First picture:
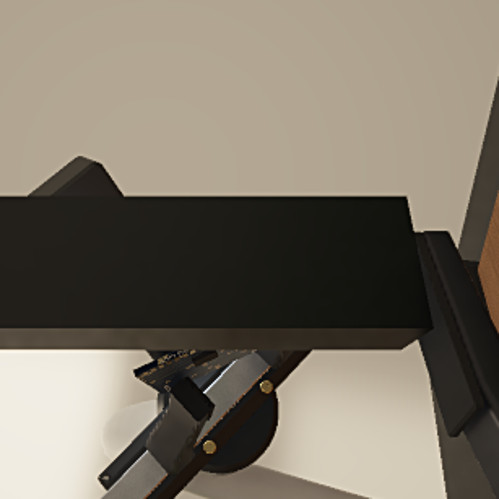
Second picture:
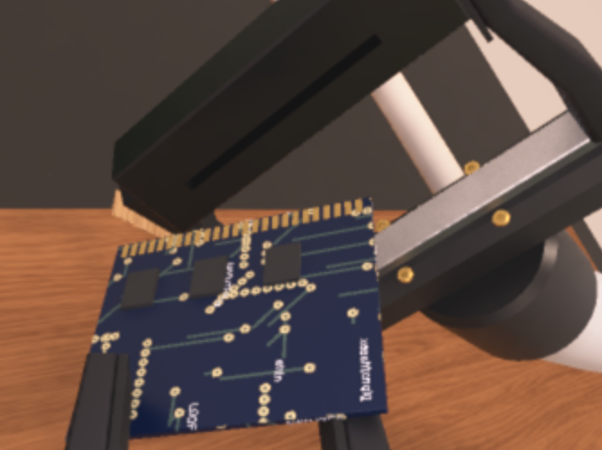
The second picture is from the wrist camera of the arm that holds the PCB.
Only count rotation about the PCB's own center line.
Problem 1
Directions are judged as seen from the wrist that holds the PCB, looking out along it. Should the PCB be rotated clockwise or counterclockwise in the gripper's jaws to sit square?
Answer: clockwise
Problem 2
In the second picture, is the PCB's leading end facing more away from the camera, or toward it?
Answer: away
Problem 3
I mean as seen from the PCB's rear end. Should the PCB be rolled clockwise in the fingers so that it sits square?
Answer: yes
